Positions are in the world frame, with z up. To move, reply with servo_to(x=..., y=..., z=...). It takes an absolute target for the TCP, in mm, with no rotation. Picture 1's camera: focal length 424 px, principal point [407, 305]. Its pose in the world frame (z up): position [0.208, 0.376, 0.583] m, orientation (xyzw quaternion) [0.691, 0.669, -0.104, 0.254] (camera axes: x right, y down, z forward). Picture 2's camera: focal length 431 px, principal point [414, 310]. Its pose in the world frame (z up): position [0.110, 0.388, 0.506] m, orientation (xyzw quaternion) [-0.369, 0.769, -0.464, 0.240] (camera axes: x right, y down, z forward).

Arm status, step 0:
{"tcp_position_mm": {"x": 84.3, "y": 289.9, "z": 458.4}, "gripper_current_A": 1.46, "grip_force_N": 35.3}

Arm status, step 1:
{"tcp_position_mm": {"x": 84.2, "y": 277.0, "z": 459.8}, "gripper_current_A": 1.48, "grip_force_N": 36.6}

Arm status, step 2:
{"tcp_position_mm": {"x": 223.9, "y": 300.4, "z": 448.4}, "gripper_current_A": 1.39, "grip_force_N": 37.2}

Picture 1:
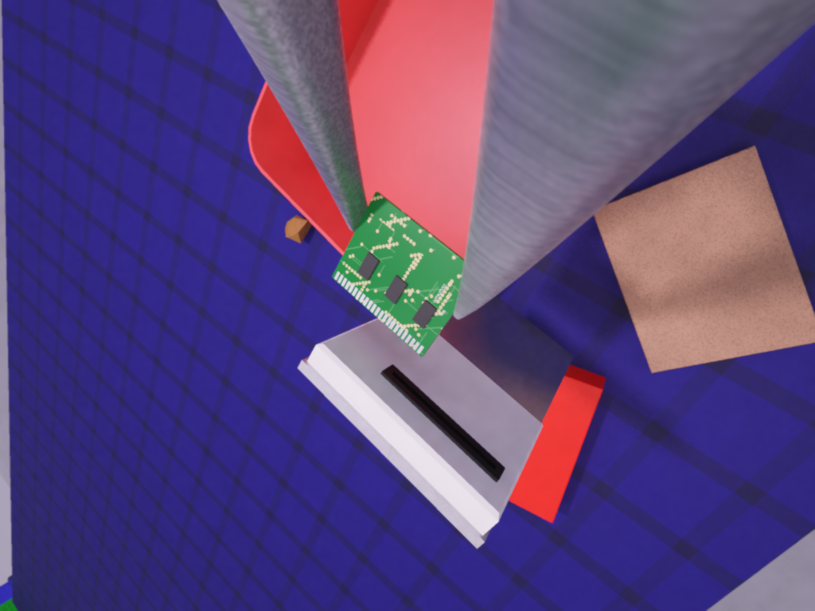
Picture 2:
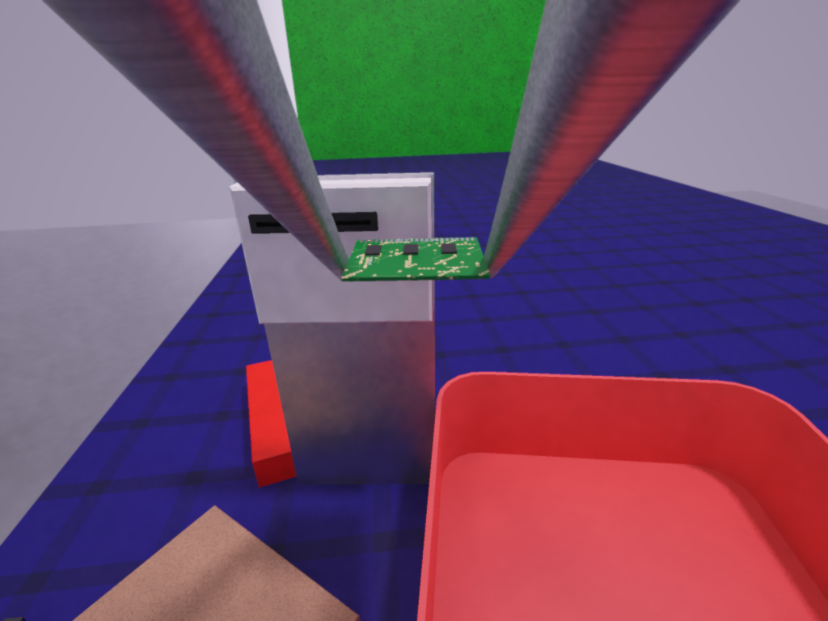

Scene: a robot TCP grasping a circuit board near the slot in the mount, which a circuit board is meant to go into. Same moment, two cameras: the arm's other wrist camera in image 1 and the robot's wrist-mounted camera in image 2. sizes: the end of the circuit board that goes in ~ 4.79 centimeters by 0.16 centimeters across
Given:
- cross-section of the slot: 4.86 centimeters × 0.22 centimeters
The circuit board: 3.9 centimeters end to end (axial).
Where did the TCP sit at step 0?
{"x": 84.3, "y": 289.9, "z": 458.4}
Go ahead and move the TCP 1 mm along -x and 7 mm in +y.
servo_to(x=222.9, y=307.4, z=448.4)
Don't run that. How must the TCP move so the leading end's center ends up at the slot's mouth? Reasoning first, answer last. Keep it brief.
Now at {"x": 223.9, "y": 300.4, "z": 448.4}
Move by {"x": 35.6, "y": 27.4, "z": 5.0}
x: 223.9 + 35.6 = 259.5
y: 300.4 + 27.4 = 327.8
z: 448.4 + 5.0 = 453.4
Answer: servo_to(x=259.5, y=327.8, z=453.4)
